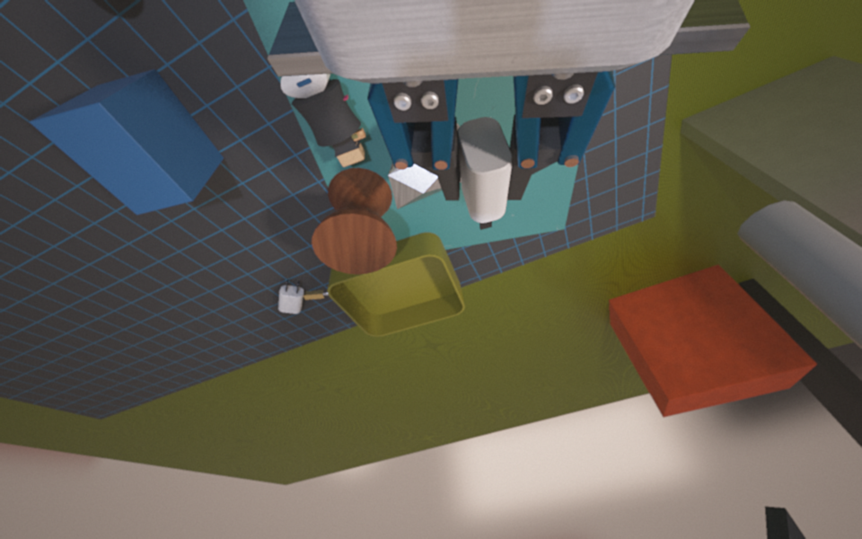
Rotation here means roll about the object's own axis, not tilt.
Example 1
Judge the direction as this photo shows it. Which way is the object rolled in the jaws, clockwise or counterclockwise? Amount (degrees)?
16.7° counterclockwise
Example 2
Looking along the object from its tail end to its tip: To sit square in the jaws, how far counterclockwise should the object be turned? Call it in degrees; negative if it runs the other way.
-16.7
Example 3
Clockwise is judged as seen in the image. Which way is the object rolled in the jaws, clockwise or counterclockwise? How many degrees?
16.7° counterclockwise
